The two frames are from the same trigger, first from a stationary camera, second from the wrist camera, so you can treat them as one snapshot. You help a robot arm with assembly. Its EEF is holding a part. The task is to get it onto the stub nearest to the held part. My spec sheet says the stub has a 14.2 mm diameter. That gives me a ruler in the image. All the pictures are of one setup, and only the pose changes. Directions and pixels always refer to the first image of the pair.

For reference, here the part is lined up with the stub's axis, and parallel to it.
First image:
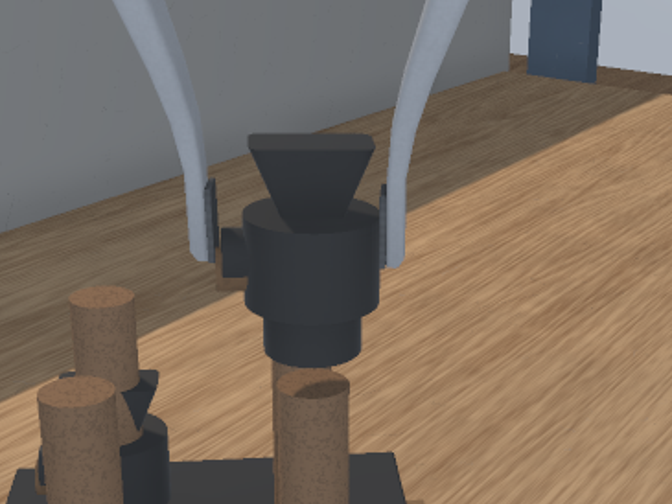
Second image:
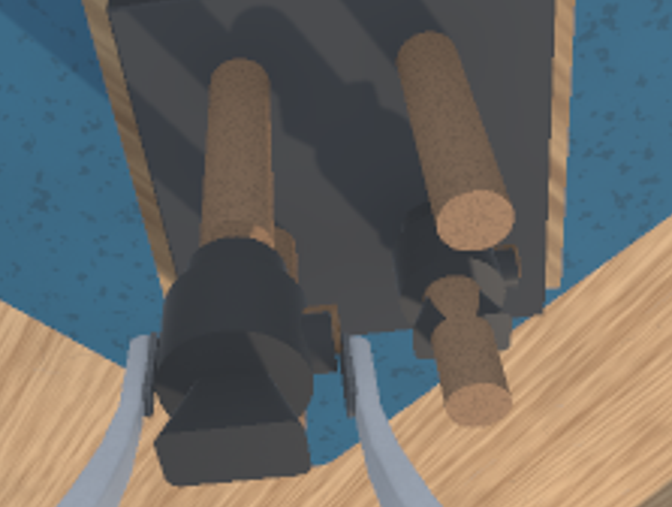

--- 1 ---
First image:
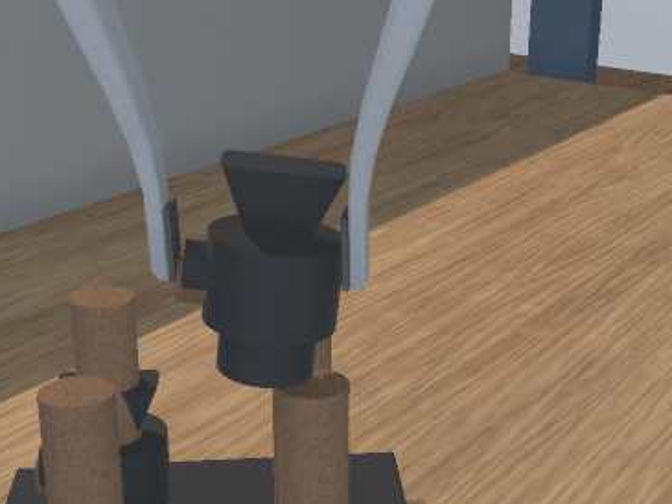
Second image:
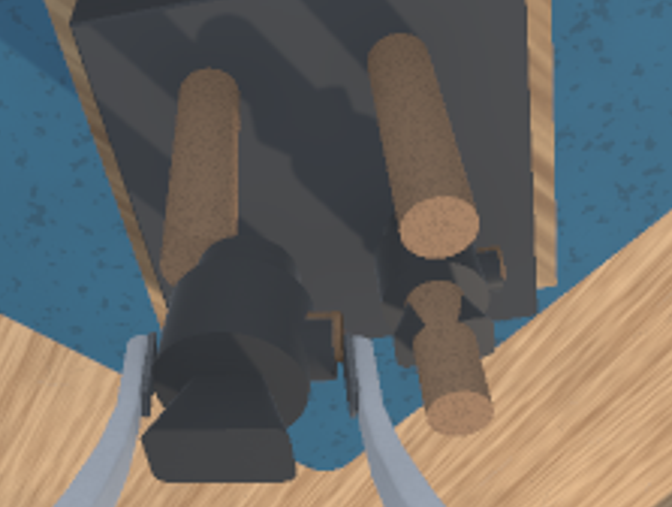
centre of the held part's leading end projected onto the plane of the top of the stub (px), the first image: [265, 382]

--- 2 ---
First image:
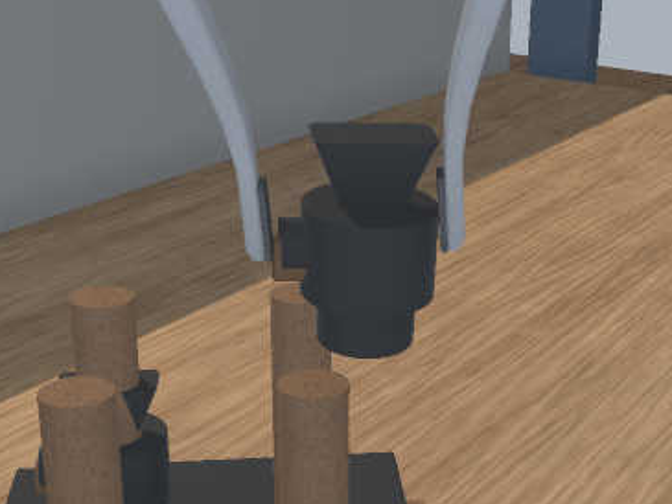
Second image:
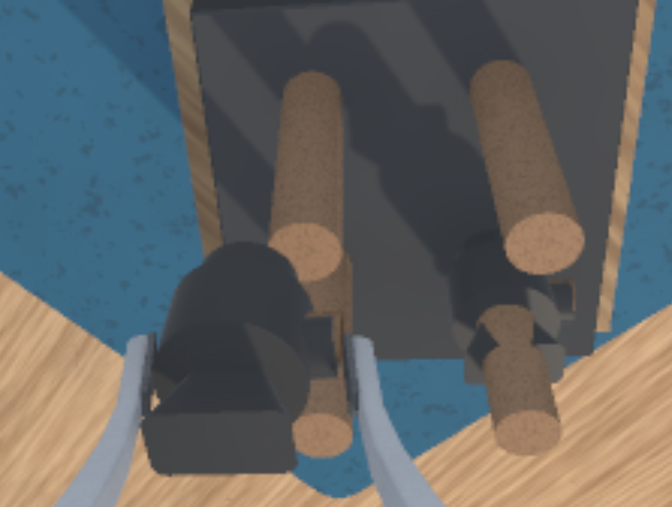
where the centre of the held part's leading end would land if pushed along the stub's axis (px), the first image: [364, 383]

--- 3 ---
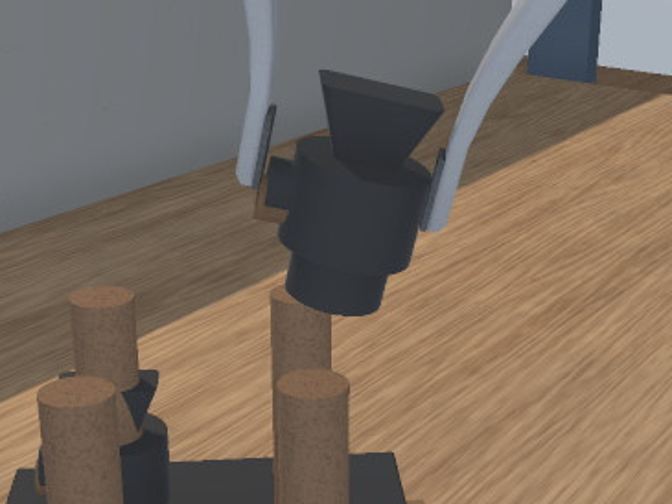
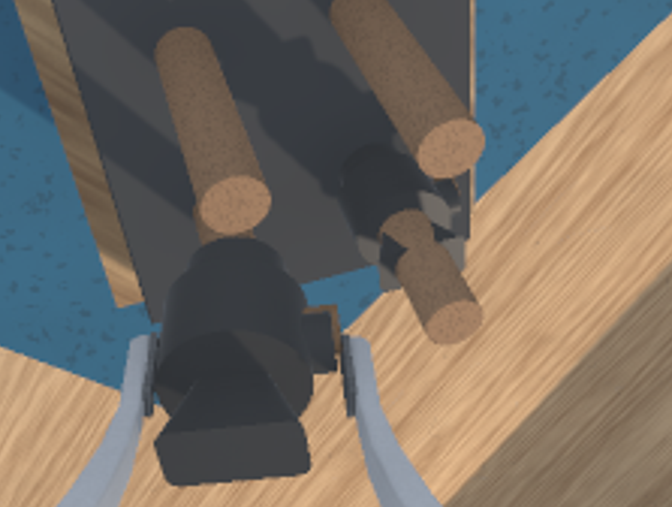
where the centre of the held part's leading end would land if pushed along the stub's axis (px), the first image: [332, 379]

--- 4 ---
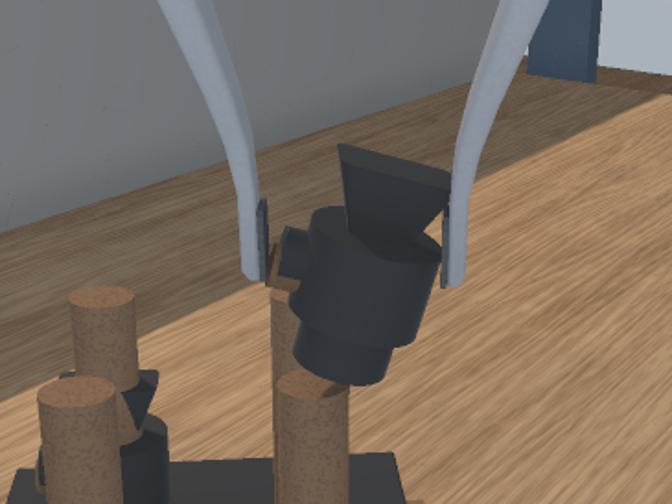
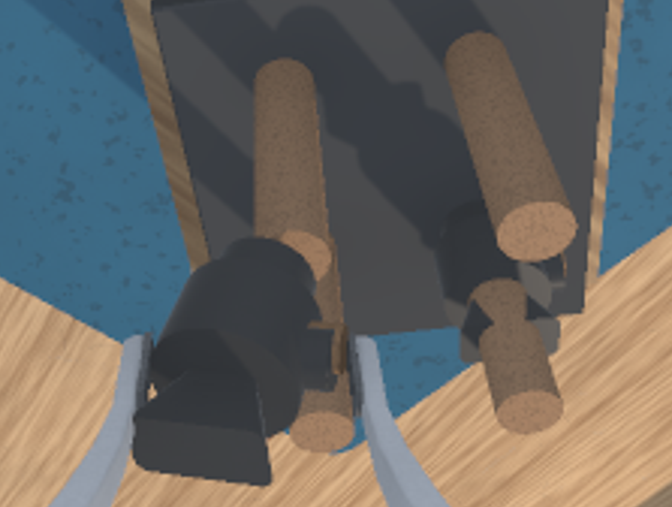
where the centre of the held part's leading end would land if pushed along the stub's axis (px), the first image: [338, 384]
